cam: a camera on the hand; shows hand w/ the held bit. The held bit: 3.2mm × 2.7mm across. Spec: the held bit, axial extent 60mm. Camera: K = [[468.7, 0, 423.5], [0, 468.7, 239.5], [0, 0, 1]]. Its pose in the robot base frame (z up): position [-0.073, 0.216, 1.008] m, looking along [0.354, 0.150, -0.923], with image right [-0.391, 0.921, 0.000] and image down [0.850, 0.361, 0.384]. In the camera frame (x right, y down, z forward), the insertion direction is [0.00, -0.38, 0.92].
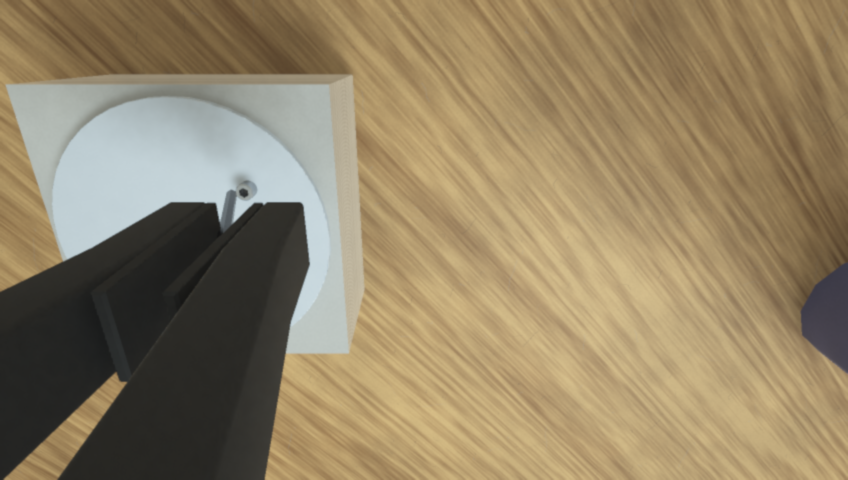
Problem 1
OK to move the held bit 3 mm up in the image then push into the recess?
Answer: No. That move goes the wrong way. Swing the held bit's rear end 19 degrees left, pivoting on its tip. Move the held bit 3 mm down in the image. Then push it straight in.

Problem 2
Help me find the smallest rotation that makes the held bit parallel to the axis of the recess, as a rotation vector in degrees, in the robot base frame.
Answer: [17, 9, 0]

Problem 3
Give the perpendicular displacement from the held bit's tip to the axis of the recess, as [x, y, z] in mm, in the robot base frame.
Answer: [2.4, 0.9, 0.0]

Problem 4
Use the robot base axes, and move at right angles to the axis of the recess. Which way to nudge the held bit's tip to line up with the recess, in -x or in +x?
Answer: +x
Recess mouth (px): (243, 192)
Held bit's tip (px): (231, 194)
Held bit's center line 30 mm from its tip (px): (226, 224)
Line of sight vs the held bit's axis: 15 degrees
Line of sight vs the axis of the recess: 27 degrees
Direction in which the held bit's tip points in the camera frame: [-0.32, -0.34, 0.88]
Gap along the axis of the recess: 10 mm
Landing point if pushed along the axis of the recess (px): (242, 185)
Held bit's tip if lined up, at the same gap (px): (232, 201)
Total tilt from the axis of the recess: 19 degrees
